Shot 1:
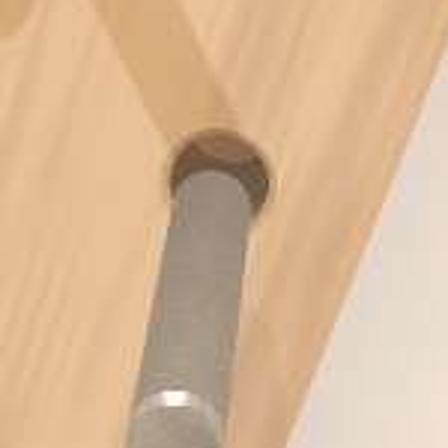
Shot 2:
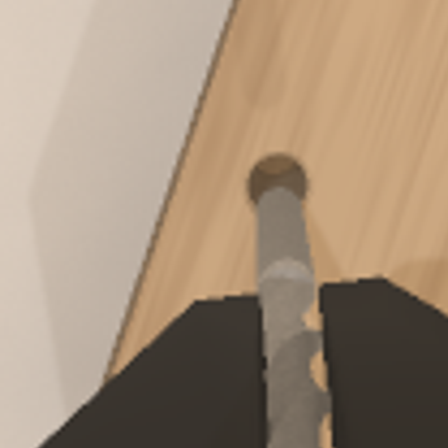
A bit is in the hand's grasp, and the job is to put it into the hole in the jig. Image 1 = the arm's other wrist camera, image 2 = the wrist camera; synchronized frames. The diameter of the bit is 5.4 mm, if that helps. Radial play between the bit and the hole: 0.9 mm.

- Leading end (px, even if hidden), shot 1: [212, 205]
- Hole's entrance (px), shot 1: [218, 186]
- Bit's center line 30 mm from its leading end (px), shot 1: [180, 407]
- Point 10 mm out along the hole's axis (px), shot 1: [209, 229]
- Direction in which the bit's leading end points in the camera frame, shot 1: [0.01, -0.54, 0.84]
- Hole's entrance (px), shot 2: [277, 186]
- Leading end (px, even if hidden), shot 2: [279, 210]
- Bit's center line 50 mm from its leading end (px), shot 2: [292, 349]
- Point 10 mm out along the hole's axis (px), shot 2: [279, 212]
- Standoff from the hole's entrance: 7.1 mm
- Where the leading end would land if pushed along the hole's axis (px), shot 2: [277, 192]
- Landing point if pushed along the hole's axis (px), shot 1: [218, 175]

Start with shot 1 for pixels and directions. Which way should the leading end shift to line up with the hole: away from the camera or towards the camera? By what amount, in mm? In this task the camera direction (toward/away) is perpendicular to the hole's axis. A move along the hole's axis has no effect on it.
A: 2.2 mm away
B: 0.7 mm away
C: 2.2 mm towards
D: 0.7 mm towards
B

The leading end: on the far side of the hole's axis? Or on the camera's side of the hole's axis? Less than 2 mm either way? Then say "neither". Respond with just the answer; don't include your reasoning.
neither

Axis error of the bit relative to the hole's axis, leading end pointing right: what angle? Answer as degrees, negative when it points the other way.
-1

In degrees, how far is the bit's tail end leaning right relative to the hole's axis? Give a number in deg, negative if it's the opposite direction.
1

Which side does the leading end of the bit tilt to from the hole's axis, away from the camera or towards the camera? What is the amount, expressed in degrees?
Towards, 5°

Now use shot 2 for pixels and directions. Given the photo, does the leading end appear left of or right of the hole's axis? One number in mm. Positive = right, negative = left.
-0.1

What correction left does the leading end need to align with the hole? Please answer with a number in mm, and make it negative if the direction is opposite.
-0.1

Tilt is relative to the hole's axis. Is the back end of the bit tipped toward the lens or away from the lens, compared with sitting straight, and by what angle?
Toward the lens, 5°

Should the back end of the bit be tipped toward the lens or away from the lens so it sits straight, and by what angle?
Away from the lens, 5°

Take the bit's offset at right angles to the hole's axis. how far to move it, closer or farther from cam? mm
closer, 0.7 mm
